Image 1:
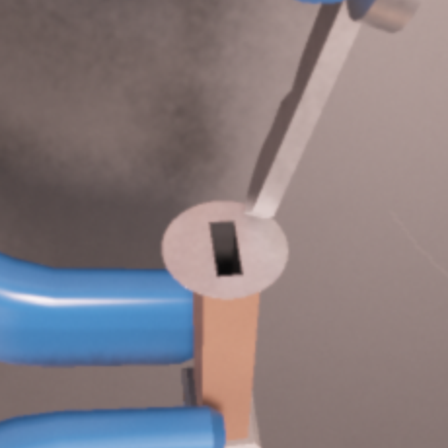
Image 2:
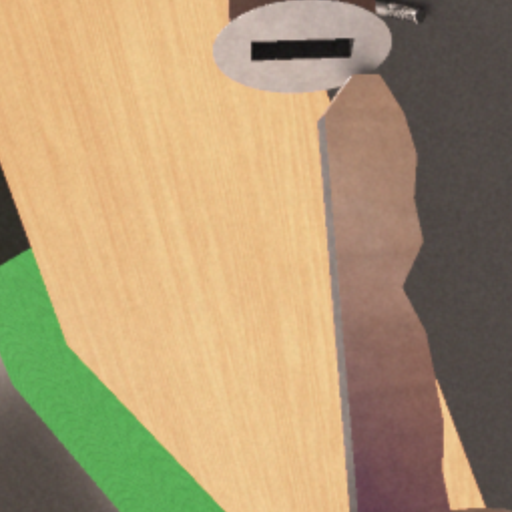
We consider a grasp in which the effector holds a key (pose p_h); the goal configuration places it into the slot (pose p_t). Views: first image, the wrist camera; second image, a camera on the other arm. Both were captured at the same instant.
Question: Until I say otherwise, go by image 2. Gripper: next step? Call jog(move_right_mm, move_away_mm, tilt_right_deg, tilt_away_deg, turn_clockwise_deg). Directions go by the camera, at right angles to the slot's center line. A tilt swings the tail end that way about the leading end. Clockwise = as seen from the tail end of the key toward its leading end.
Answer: jog(-4.1, -4.2, 0, -15, -9)
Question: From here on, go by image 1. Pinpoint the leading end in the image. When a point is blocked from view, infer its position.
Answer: [255, 209]
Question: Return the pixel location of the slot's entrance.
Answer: [225, 248]
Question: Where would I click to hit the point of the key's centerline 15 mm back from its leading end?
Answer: [300, 106]
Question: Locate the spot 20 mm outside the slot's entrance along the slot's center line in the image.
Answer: [230, 108]
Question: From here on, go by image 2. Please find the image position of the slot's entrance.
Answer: [302, 49]
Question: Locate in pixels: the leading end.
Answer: [361, 78]
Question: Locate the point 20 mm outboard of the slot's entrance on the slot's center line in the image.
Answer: [323, 319]
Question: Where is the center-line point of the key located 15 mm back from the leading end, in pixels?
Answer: [380, 279]
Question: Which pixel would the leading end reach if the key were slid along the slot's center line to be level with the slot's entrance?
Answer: [361, 72]
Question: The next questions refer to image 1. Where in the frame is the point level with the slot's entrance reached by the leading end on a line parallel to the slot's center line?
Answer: [255, 212]
